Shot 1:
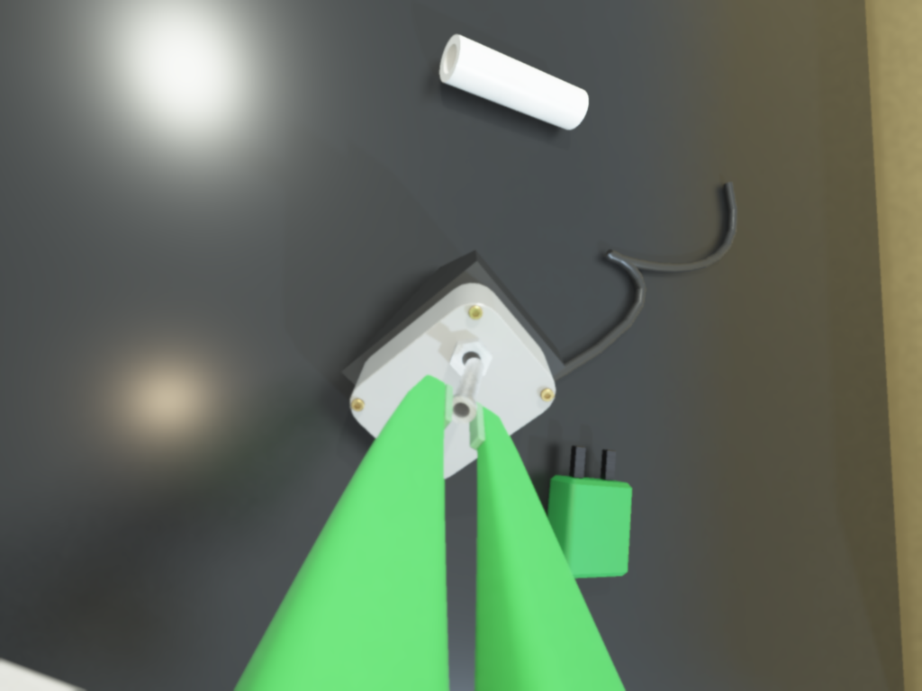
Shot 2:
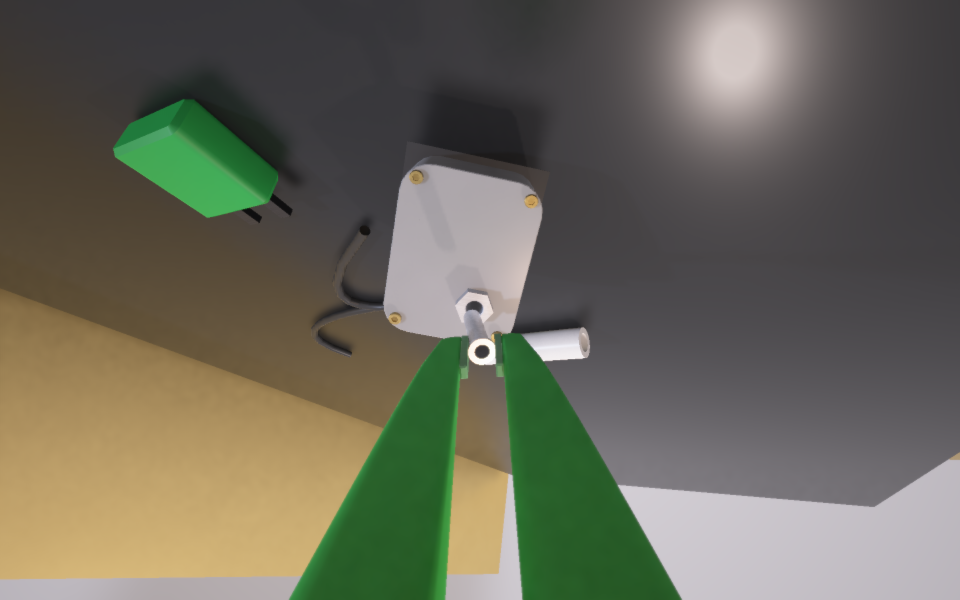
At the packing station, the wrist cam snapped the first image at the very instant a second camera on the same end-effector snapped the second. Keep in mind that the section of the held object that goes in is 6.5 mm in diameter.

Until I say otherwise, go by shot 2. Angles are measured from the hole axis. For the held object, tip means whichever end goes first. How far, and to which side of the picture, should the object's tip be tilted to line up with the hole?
7° to the right
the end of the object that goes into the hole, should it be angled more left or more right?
right
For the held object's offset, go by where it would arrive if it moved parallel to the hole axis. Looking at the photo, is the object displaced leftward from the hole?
Yes
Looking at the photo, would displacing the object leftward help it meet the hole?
No
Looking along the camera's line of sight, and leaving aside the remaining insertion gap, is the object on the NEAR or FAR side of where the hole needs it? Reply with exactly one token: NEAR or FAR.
FAR
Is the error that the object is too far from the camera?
Yes
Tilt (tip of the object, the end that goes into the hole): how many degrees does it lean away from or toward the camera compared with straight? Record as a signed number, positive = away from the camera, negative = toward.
5°
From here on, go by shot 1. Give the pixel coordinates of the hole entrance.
[471, 360]
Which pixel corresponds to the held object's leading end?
[474, 366]
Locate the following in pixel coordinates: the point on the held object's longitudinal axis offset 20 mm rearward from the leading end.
[466, 393]
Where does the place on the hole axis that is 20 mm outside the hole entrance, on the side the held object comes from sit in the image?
[472, 386]
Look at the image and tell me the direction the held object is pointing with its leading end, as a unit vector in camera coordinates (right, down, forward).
[0.15, -0.37, 0.92]
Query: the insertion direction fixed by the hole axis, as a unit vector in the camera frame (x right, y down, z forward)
[0.00, -0.39, 0.92]
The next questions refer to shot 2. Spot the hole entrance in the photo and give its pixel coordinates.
[474, 309]
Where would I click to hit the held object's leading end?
[471, 317]
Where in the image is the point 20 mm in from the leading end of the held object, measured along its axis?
[478, 338]
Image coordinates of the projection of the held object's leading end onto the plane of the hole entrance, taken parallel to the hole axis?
[472, 311]
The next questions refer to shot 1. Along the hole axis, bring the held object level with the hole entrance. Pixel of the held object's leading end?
[474, 359]
